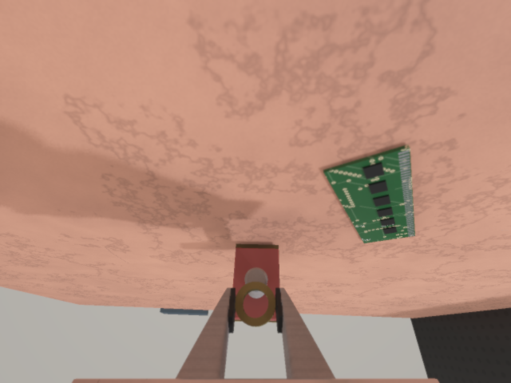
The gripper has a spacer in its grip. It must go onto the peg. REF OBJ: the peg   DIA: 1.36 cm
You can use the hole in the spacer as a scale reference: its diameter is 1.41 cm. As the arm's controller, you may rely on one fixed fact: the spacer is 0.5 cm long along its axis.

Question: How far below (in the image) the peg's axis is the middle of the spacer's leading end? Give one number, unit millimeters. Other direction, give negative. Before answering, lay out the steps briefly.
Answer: Leading end at [255, 304], peg at [256, 278]
Gap along the axis ≈ 1.0 mm
Pushed straight on, it lands at [255, 304]
Its miss has a component of 25.7 px toward the bottom of the picture
Scale that way ≈ 1.89 px/mm
Offset = 25.7 / 1.89 = 13.6 mm
=> +13.6
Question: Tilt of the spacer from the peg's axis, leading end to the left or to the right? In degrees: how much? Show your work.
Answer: Leading end at [255, 304]
10 mm back along its center line: [254, 301]
If it were straight, that would be at [255, 301]
The difference has a component of 1.6 px to the left
At about 1.95 px/mm, that's 1.6 / 1.95 = 0.8 mm
Its tail end leans asin(0.8 / 10) = 5° that way, so its leading end points to the right
=> right, 5 degrees
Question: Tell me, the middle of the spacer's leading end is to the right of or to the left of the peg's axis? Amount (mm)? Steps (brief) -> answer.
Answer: Leading end at [255, 304], peg at [256, 278]
Gap along the axis ≈ 1.0 mm
Pushed straight on, it lands at [255, 304]
Its miss has a component of 0.3 px to the left
Scale that way ≈ 1.76 px/mm
Offset = 0.3 / 1.76 = 0.2 mm
=> left, 0.2 mm
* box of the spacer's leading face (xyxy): [236, 283, 275, 326]
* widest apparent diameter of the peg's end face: 19 px
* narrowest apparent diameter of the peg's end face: 18 px
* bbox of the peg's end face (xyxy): [246, 269, 265, 288]
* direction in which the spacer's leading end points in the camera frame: [0.09, 0.54, 0.84]
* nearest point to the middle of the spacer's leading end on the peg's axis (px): [256, 278]
